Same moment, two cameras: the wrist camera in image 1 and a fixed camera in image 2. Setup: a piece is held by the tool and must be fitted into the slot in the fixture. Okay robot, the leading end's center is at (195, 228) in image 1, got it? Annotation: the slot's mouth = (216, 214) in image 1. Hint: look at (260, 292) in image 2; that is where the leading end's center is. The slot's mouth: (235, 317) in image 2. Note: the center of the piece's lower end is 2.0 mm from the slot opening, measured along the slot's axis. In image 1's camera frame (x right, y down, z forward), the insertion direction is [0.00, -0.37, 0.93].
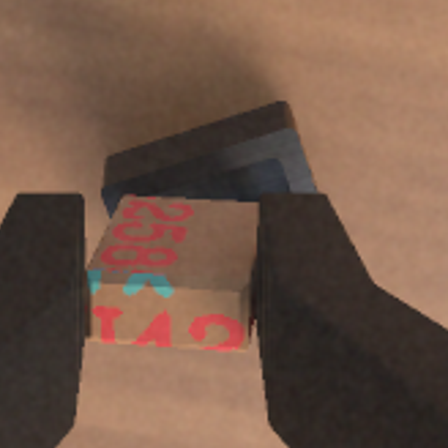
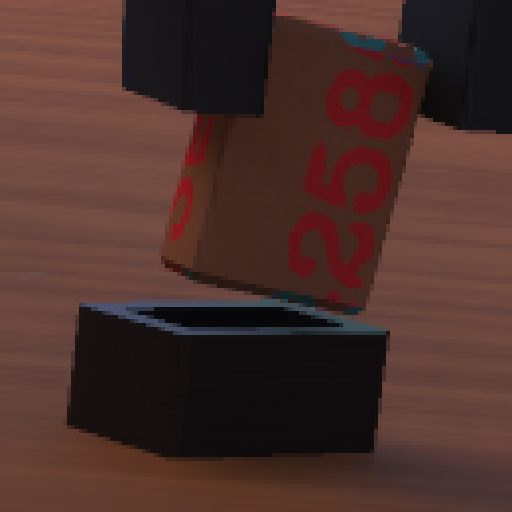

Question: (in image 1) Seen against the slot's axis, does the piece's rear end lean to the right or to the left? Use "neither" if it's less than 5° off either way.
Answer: left
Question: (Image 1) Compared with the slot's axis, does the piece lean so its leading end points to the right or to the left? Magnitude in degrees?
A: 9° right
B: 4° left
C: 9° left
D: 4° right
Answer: A
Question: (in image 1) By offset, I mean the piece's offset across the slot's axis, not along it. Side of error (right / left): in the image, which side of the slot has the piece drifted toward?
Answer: Left
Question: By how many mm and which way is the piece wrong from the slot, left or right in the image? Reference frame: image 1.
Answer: 2.4 mm left
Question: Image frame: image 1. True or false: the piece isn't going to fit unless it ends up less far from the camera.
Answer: True
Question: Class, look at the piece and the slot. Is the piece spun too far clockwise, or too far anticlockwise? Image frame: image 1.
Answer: clockwise
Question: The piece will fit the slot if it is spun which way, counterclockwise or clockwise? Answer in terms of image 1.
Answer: counterclockwise
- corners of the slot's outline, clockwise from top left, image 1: (128, 202), (278, 155), (302, 226), (155, 272)
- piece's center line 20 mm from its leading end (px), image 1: (167, 306)
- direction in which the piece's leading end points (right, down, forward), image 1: [0.15, -0.36, 0.92]
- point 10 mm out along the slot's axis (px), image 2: (249, 193)
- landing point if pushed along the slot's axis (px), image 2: (257, 316)
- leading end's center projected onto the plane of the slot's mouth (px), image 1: (194, 222)
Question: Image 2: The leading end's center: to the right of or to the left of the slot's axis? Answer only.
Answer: right
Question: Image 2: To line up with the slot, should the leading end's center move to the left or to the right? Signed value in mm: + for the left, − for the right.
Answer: 1.8
